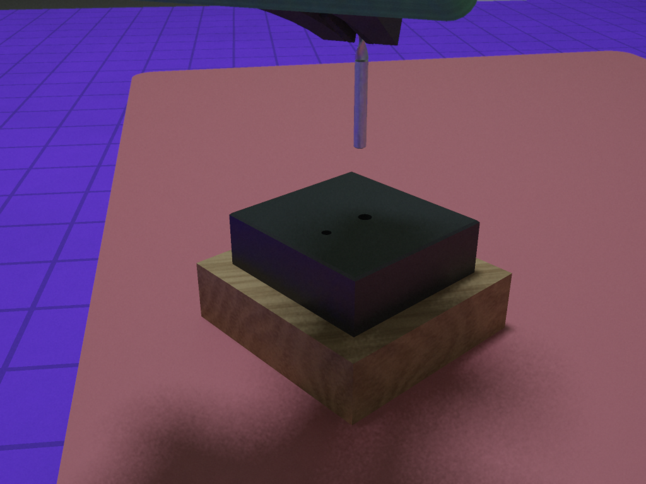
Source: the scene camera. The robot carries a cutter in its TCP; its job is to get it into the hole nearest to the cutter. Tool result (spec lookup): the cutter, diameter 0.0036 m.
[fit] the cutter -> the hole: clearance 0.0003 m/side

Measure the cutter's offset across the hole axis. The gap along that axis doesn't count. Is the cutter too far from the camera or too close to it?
Too close to the camera, by 2.3 mm.
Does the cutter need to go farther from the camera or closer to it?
Farther from the camera, by 2.3 mm.
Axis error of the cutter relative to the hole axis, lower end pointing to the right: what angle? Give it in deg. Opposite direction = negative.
0
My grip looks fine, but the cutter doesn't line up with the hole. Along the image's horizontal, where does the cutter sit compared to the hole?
To the left of it.
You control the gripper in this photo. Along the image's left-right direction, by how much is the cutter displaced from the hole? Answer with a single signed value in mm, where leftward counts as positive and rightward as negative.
+2.0 mm
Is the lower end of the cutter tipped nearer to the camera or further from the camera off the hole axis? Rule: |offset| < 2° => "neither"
neither
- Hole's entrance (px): [364, 217]
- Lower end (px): [359, 147]
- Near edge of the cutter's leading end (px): [359, 149]
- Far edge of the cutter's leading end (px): [359, 144]
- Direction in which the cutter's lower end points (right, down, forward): [0.00, 0.89, 0.46]
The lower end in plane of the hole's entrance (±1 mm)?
No
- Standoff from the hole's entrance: 22.8 mm
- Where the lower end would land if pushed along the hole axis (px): [358, 220]
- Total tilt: 0°
